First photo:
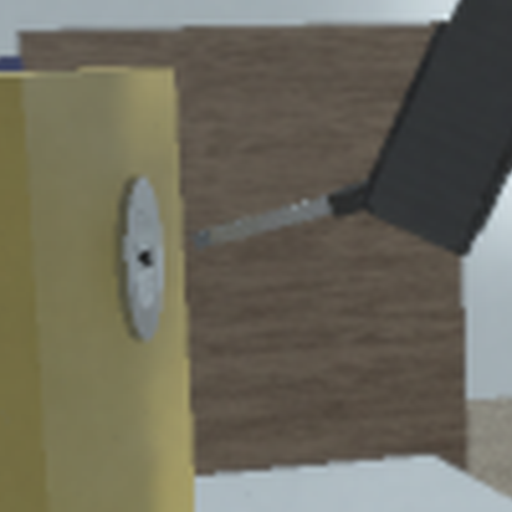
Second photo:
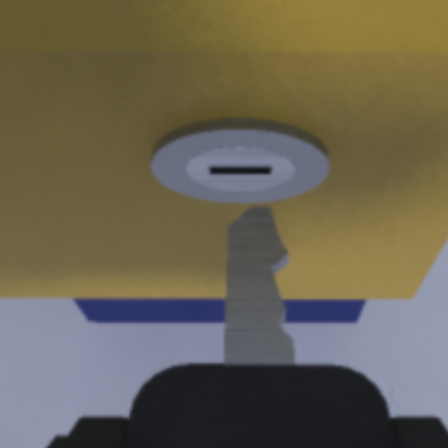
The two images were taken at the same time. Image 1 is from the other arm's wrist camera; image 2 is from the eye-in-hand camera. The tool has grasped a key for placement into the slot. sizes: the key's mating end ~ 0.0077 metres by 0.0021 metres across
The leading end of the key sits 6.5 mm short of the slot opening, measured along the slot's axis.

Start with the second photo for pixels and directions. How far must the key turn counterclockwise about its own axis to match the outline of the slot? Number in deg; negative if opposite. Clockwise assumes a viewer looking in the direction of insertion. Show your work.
Across its tip, its midline runs from (251, 211) to (270, 211)
Matched to the slot, that would run from (251, 211) to (270, 211)
So it's rolled about 0°
Answer: 0
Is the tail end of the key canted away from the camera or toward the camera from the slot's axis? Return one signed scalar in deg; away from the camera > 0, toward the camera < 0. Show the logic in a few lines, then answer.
If it were straight, the key would be seen about 68° from end-on
It's seen about 55° from end-on
Its tail end leans 68 - 55 = 13° toward the camera, so its tip points away from the camera
Answer: -13
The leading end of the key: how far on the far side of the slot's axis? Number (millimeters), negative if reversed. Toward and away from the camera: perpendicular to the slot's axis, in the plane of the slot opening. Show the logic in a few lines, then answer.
The second photo: tip at (260, 211), slot at (240, 169)
The first photo: tip at (195, 240), slot at (145, 259)
Let g be the gap along the axis, d the offset away from the second photo's camera, and s the offset to the right in the second photo
s ≈ 2.5 mm
In the second photo it looks 5.0 mm out along the axis: 0.91 g + 0.41 d - 0.01 s = 5.0
In the first photo it looks -2.4 mm across the axis (down is positive): 1.0 d - 0.09 s = -2.4
Solving: g = 6.5 mm, d = -2.2 mm
Answer: -2.2
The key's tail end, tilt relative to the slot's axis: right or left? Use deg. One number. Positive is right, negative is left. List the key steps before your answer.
Tip at (260, 211)
20 mm back along its center line: (260, 366)
If it were straight, that would be at (260, 380)
The difference has a component of 1.4 px left
At about 9.25 px/mm, that's 1.4 / 9.25 = 0.2 mm
Its tail end leans asin(0.2 / 20) = 1° that way, so its tip points right
Answer: -1
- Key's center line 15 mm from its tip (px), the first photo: (298, 212)
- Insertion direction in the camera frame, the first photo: [-1.00, 0.01, 0.07]
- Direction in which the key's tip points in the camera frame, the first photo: [-0.96, 0.25, 0.12]
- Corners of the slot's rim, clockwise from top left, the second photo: (208, 165), (271, 165), (271, 173), (209, 173)
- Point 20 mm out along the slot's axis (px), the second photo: (238, 326)
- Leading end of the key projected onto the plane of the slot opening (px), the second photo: (260, 162)
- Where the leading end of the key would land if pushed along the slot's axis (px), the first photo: (148, 241)
